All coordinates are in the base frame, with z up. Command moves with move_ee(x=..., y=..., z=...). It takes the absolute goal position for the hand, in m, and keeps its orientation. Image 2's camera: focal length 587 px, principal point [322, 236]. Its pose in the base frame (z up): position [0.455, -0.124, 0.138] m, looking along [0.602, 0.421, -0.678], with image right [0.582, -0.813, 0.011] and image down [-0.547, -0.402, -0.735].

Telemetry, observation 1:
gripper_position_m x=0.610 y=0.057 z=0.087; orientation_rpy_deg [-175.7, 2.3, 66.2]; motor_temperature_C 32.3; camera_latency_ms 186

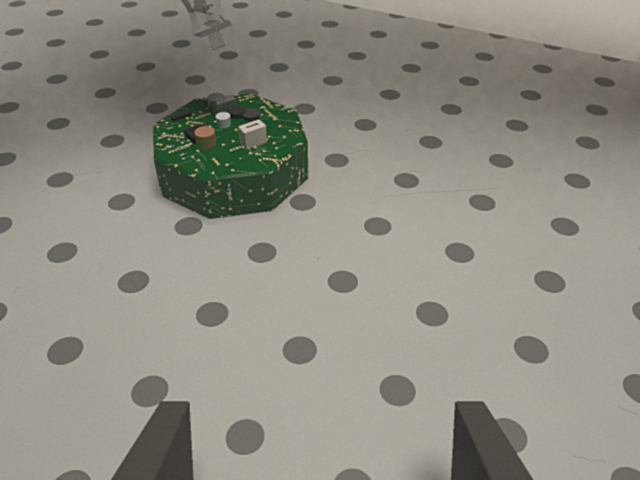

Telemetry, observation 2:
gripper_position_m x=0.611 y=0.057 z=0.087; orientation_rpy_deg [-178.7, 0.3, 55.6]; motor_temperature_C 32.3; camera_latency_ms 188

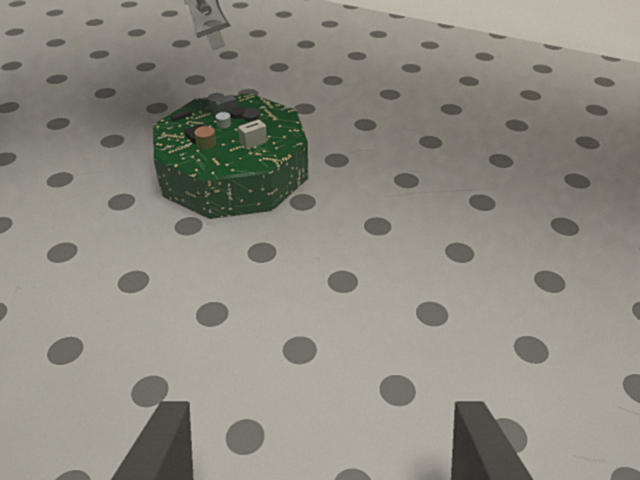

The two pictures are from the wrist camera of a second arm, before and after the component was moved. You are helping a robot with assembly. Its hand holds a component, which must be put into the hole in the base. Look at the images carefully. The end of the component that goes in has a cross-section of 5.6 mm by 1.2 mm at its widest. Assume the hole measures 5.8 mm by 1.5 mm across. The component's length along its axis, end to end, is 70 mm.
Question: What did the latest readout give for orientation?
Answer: [-178.7, 0.3, 55.6]
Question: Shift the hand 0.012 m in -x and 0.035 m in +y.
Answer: move_ee(x=0.599, y=0.092, z=0.087)
